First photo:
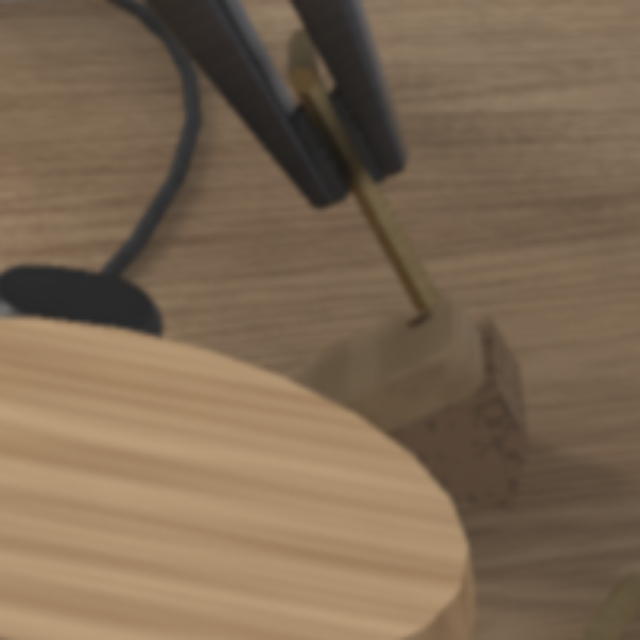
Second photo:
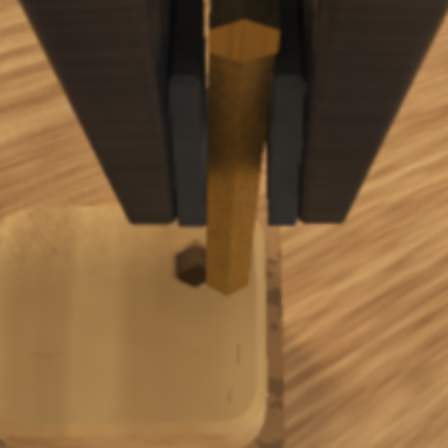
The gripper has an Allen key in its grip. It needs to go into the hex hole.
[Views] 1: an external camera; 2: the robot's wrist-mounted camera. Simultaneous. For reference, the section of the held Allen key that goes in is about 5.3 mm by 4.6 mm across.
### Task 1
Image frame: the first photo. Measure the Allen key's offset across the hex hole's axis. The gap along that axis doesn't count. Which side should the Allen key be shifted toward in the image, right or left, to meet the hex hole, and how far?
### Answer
Left, 3.1 mm

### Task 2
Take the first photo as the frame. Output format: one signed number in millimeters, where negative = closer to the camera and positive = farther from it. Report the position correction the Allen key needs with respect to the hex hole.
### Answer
3.1

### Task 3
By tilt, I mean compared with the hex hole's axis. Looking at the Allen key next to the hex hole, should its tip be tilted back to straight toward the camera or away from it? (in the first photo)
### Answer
Its tip should be tilted back toward the camera.

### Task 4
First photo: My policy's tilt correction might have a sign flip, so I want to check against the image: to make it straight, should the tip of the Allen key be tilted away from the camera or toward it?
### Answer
The tip should be tilted toward the camera.
